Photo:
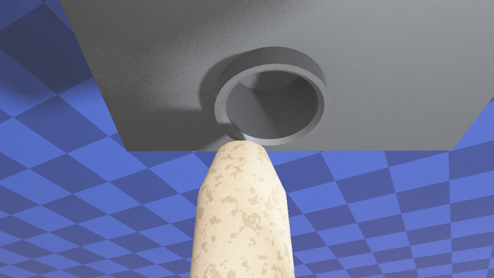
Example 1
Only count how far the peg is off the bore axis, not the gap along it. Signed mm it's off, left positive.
7.3 mm
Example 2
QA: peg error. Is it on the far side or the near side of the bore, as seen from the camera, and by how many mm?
Far side, 7.5 mm
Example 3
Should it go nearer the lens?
Yes
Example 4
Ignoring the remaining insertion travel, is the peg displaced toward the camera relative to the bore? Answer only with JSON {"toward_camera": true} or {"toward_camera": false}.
{"toward_camera": false}
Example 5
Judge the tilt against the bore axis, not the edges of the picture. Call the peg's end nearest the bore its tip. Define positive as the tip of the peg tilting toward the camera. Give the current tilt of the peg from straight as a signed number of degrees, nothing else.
2
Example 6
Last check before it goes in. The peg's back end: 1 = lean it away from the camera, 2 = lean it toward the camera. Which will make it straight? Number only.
2
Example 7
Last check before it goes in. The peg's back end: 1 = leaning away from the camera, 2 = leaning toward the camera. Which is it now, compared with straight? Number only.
1
